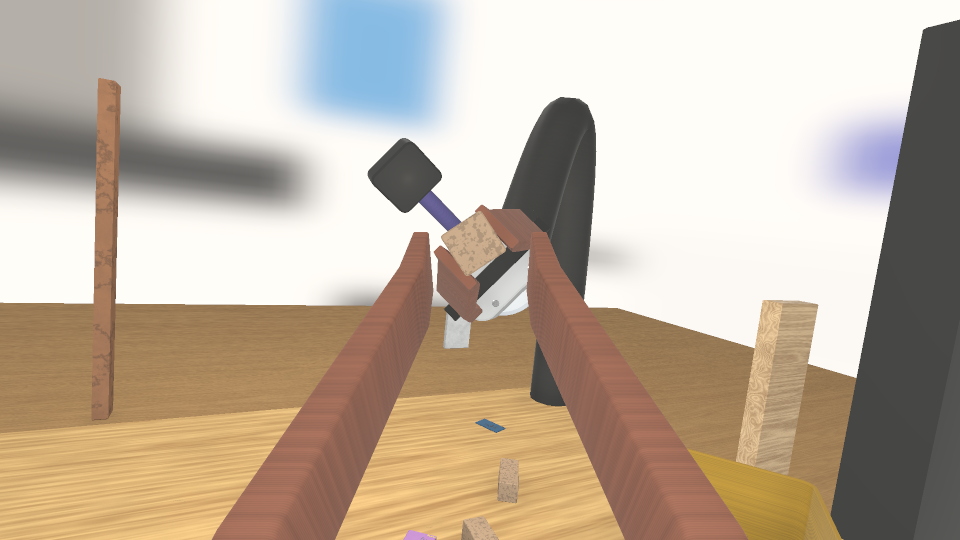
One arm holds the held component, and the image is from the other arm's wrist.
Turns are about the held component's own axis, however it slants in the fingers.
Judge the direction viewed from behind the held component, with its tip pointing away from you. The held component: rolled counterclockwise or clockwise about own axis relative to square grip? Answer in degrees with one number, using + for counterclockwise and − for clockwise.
11

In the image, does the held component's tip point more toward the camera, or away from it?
toward

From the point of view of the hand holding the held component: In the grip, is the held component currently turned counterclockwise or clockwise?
counterclockwise

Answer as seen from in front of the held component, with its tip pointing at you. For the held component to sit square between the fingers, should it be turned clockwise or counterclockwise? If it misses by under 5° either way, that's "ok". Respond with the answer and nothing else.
counterclockwise
